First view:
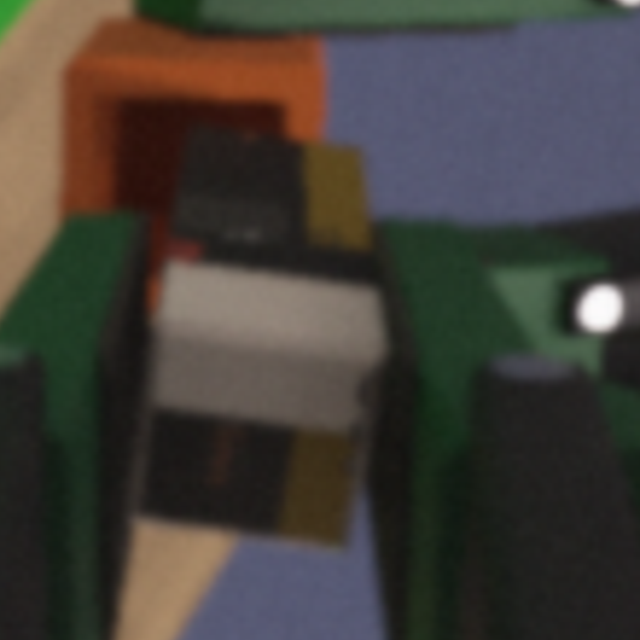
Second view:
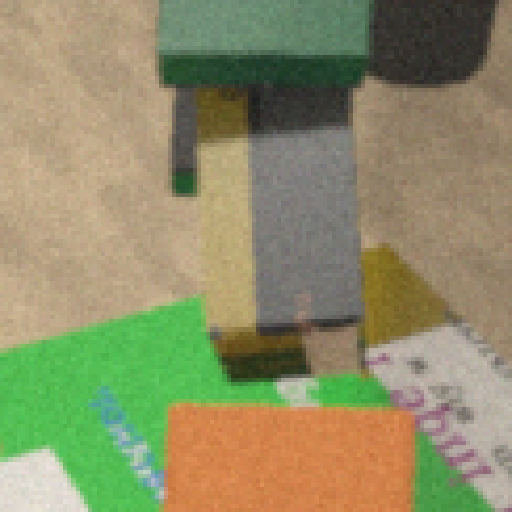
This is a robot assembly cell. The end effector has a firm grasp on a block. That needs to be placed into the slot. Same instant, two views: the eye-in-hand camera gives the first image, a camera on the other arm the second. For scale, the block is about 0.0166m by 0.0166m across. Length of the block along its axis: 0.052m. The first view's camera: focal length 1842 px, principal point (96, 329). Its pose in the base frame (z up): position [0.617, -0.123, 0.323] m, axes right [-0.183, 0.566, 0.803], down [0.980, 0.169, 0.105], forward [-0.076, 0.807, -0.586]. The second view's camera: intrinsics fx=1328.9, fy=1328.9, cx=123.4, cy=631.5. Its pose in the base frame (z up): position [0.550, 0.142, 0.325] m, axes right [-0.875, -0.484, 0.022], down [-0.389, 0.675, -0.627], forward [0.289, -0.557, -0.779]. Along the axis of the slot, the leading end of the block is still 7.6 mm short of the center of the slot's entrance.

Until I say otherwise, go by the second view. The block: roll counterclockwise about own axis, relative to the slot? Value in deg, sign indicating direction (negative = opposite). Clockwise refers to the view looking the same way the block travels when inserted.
-6

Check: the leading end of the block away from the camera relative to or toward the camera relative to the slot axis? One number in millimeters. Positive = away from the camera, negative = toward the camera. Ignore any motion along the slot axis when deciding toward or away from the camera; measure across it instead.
-8

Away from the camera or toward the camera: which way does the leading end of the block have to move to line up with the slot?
Away

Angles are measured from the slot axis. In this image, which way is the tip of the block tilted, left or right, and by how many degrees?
Right, 5 degrees

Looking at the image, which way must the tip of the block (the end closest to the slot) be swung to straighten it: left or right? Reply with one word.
left

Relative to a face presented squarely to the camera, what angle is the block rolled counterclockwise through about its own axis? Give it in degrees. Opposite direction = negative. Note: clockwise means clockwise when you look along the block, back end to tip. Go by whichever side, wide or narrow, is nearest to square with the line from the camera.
-4

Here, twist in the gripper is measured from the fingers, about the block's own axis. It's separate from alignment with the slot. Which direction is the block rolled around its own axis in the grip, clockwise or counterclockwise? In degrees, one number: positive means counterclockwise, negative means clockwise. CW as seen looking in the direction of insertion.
-7
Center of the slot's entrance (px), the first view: (189, 191)
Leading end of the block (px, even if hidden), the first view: (263, 214)
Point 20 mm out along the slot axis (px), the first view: (177, 237)
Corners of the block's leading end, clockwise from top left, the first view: (197, 131), (351, 152), (326, 294), (178, 274)
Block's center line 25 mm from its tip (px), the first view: (259, 306)
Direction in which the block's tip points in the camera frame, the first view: [0.10, -0.37, 0.92]
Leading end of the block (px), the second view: (290, 357)
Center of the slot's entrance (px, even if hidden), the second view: (289, 443)
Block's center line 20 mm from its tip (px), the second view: (282, 189)
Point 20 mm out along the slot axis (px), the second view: (297, 280)
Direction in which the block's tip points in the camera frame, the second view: [0.03, 0.99, -0.15]
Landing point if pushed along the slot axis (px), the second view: (287, 422)
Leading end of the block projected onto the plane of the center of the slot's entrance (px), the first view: (264, 197)
